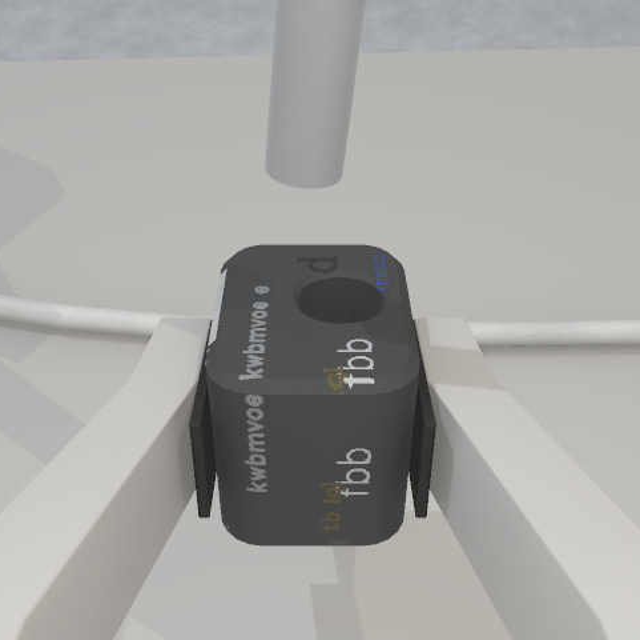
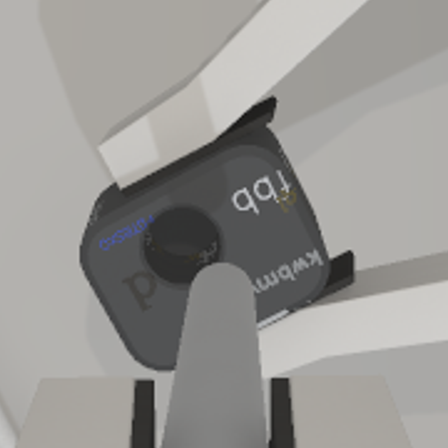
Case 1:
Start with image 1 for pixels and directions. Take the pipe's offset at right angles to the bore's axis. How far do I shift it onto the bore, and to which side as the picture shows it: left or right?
6 mm to the right
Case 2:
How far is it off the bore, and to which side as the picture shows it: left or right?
6 mm to the left
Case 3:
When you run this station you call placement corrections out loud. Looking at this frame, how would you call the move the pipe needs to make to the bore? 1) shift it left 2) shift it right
2
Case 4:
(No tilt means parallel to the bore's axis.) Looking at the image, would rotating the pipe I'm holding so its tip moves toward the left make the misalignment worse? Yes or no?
Yes
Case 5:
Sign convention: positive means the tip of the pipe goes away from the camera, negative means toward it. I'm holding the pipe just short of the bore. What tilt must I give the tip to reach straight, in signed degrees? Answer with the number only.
-2
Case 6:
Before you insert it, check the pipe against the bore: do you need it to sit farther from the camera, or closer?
Farther
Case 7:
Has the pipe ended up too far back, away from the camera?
No
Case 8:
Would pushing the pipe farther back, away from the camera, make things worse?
No
